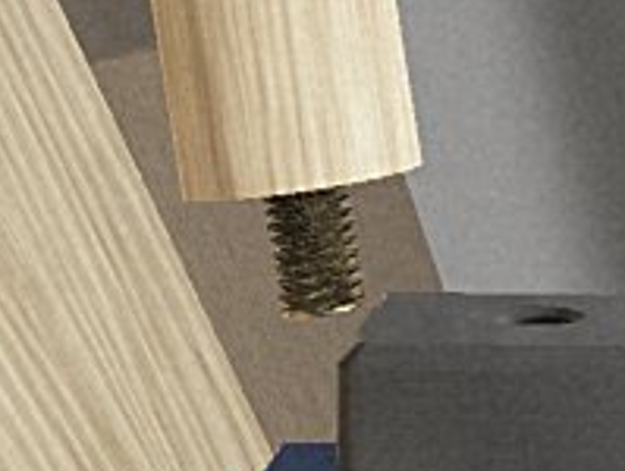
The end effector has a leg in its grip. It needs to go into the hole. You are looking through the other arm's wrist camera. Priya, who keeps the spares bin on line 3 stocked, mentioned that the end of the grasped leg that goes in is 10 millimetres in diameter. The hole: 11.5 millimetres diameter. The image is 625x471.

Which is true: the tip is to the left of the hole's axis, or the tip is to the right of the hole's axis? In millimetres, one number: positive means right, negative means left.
-23.1
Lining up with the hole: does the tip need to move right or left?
right
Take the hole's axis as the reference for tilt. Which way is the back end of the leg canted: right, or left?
It's canted left.
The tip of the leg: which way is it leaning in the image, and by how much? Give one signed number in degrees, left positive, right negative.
-8.7°
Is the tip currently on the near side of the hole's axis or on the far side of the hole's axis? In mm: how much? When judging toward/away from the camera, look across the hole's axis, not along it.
near side, 2.7 mm
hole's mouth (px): x=527, y=314
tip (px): x=324, y=308
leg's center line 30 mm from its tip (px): x=281, y=42
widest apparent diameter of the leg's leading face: 86 px
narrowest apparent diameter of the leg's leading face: 16 px
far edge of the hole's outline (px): x=523, y=306
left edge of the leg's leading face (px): x=282, y=314
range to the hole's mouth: 14.7 cm
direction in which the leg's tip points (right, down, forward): [0.14, 0.98, 0.14]
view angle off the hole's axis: 79.9 deg
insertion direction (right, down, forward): [-0.01, 1.00, 0.10]
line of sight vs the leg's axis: 79.3 deg
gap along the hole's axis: 1.2 mm
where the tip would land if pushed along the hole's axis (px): x=324, y=319
